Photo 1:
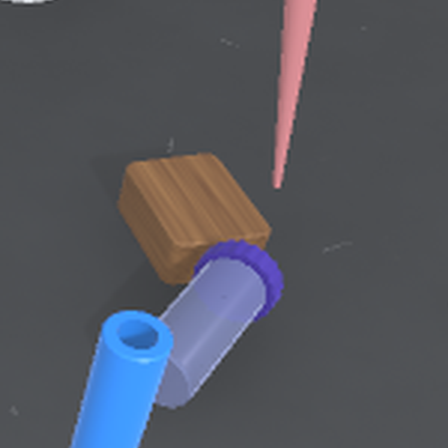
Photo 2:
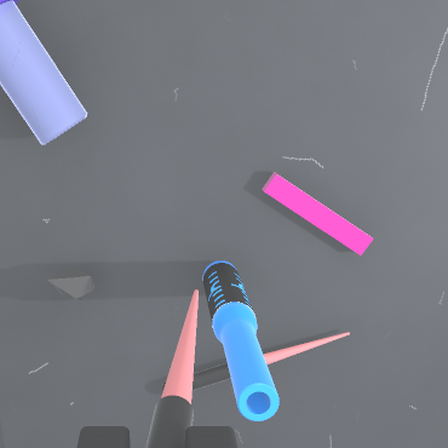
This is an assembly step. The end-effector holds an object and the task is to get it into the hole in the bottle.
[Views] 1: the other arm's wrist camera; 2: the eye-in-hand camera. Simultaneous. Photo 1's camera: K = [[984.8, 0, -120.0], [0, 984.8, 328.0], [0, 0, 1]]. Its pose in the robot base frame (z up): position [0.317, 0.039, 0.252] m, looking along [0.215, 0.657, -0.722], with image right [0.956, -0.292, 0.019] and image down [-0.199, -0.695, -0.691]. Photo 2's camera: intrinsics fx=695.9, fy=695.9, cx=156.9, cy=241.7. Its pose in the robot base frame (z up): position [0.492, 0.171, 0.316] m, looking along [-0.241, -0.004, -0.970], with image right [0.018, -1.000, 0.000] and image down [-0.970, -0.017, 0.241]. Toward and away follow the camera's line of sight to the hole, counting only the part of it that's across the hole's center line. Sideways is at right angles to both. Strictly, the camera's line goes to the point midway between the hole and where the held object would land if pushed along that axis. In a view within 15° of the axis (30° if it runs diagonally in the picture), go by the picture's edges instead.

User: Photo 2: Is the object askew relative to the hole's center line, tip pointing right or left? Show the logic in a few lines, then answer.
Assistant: Tip at (196, 291)
50 mm back along its center line: (176, 399)
If it were straight, that would be at (210, 369)
The difference has a component of 40.6 px left
At about 4.96 px/mm, that's 40.6 / 4.96 = 8.2 mm
Its rear end leans asin(8.2 / 50) = 9° that way, so its tip points right
Answer: Right

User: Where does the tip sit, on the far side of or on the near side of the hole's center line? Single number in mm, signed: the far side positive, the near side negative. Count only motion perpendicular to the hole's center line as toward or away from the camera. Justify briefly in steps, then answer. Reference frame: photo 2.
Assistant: Photo 2: tip at (196, 291), hole at (258, 402)
Photo 1: tip at (276, 185), hole at (137, 334)
Let g be the gap along the axis, d the offset away from photo 2's camera, and s the offset to the right in photo 2
s ≈ -9.2 mm
In photo 2 it looks -32.3 mm out along the axis: 0.47 g + 0.88 d + 0.04 s = -32.3
In photo 1 it looks 34.3 mm out along the axis: 0.72 g - 0.57 d - 0.41 s = 34.3
Solving: g = 9.6 mm, d = -41.4 mm
Answer: -41.4

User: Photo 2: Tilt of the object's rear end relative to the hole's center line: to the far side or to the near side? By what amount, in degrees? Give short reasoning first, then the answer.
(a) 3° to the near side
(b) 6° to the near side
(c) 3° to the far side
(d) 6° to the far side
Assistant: Tip at (196, 291)
50 mm back along its center line: (176, 399)
If it were straight, that would be at (210, 369)
The difference has a component of 23.3 px to the far side
At about 4.58 px/mm, that's 23.3 / 4.58 = 5.1 mm
Its rear end leans asin(5.1 / 50) = 6° that way, so its tip points to the near side
Answer: d
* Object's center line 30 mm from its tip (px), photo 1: (295, 38)
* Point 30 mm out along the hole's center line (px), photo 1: (178, 199)
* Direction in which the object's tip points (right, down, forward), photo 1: [0.16, 0.74, 0.65]
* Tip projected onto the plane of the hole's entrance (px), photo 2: (194, 281)
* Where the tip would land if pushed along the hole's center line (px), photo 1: (261, 225)
